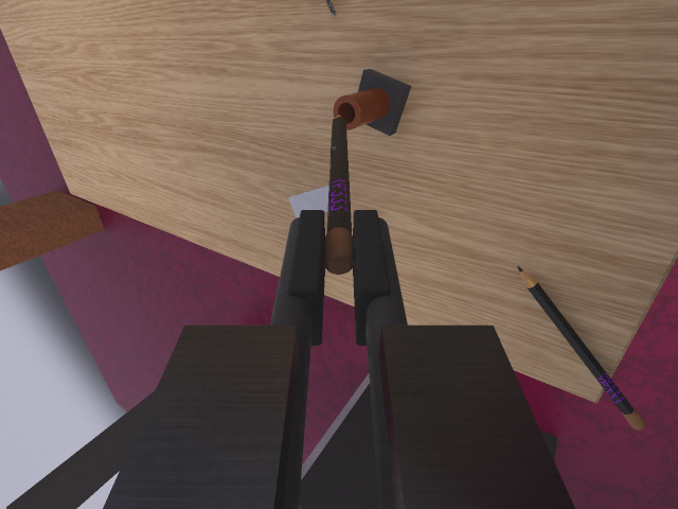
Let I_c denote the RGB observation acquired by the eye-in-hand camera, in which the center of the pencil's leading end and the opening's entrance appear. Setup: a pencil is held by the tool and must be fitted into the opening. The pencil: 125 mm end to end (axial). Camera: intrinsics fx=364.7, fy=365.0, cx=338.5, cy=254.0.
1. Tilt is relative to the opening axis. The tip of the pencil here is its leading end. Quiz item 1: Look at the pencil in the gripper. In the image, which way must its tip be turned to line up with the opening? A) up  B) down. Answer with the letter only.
B
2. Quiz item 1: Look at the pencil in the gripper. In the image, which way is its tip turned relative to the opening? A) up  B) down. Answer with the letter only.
A
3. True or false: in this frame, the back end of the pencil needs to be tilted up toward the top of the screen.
True
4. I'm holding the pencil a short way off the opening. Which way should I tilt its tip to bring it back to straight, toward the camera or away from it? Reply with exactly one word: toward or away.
toward
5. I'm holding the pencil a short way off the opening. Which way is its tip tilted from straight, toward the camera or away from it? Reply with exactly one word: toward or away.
away
